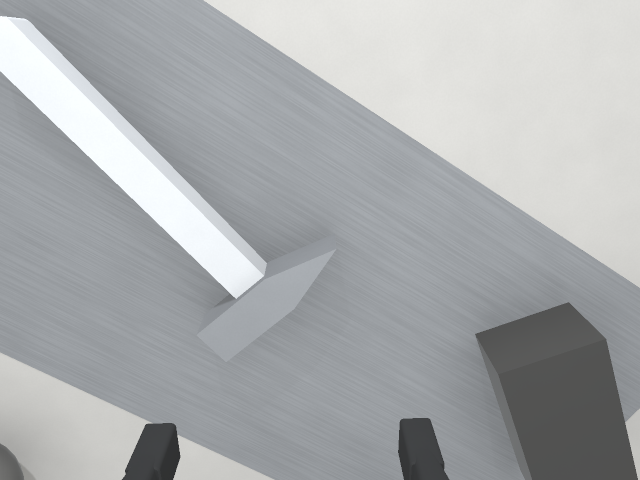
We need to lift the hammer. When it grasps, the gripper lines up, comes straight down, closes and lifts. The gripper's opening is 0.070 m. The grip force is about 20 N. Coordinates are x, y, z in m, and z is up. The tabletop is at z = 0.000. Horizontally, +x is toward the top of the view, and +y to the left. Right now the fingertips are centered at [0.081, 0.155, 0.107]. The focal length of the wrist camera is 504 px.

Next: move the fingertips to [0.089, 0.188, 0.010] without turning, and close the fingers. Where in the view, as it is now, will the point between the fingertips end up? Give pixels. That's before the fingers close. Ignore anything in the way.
[230, 284]

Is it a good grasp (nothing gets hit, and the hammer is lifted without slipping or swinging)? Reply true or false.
false
